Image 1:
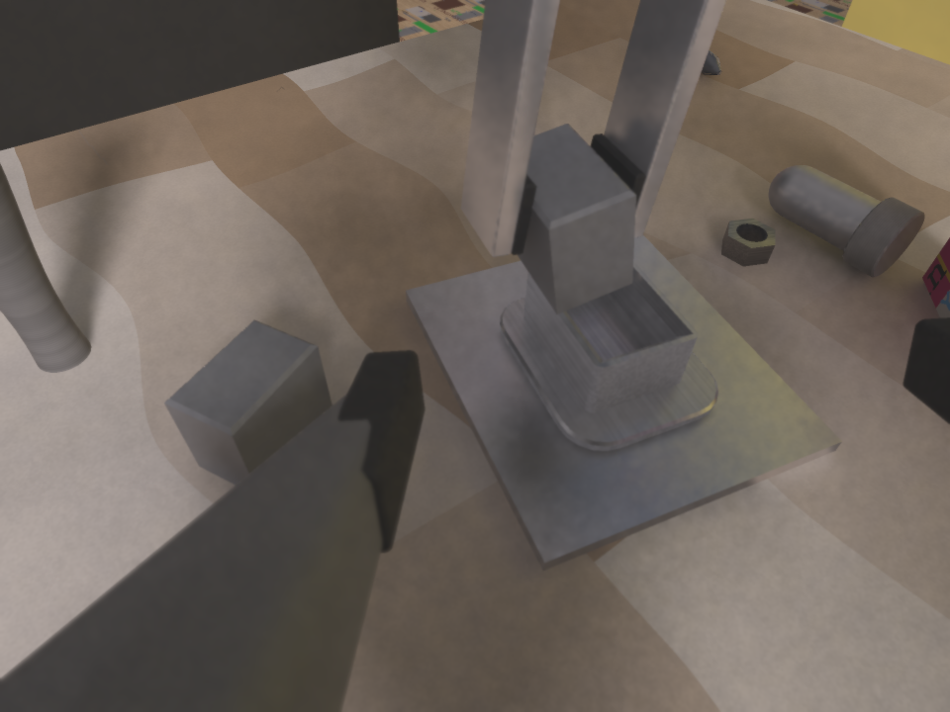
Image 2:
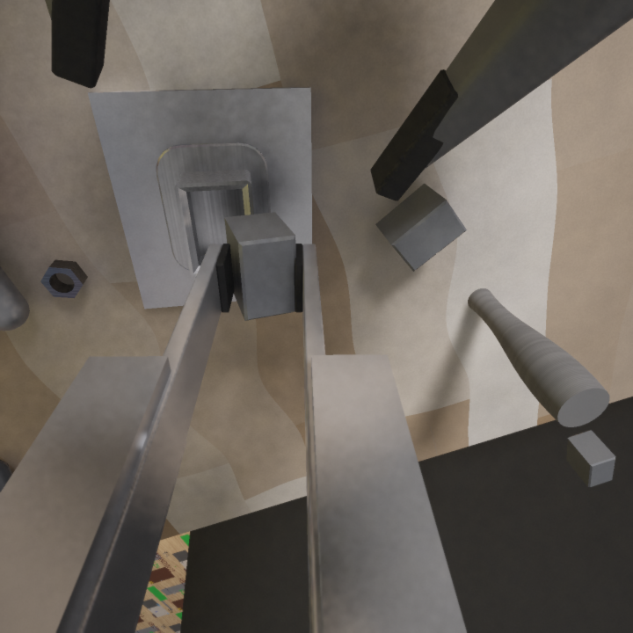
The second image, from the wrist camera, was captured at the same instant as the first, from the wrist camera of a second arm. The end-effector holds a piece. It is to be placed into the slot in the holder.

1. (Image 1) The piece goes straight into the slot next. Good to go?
No. Swing the piece's tail end 9 deg right and 7 deg away from the camera, pivoting on its leading end. Move the piece 10 mm right and 4 mm away from the camera. Then slide it straight in.
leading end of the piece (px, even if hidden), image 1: (565, 262)
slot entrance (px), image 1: (609, 300)
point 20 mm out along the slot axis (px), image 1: (626, 224)
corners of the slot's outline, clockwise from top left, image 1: (544, 273), (613, 254), (680, 330), (604, 354)
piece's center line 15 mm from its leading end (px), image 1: (561, 203)
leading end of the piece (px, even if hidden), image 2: (252, 250)
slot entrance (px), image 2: (219, 231)
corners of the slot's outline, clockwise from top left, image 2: (185, 193), (242, 190), (249, 264), (198, 268)
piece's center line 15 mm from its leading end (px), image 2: (263, 269)
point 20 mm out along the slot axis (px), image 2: (217, 255)
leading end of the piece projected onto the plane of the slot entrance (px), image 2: (251, 237)
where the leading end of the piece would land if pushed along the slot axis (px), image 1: (559, 304)

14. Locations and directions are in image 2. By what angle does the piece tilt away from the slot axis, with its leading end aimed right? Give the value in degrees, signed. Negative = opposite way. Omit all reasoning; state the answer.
-11

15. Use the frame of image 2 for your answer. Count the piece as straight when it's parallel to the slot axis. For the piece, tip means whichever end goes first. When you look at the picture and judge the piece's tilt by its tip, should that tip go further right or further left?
The tip should go further right.
